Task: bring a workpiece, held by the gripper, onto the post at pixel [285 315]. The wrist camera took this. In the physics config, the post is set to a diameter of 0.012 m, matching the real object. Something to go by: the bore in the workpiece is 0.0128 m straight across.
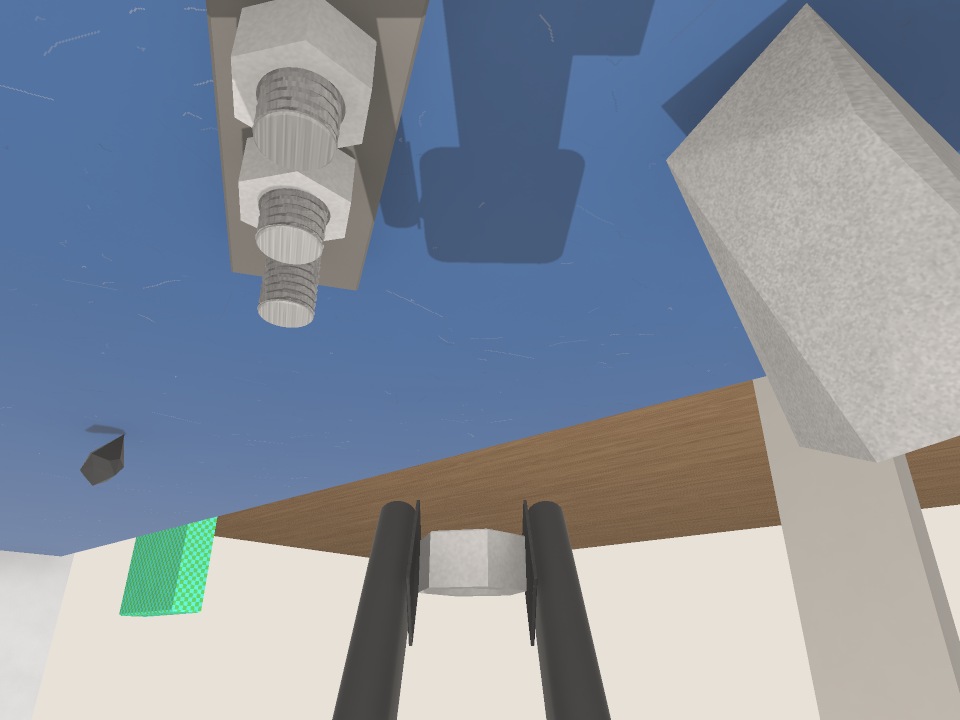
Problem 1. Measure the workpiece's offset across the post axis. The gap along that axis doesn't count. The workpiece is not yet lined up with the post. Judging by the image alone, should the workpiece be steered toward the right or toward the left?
Toward the left

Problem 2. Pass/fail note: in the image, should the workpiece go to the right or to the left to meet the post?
To the left

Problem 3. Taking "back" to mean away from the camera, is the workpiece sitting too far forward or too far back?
too far back

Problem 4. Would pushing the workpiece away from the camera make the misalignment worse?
Yes

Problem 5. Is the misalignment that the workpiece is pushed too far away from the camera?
Yes
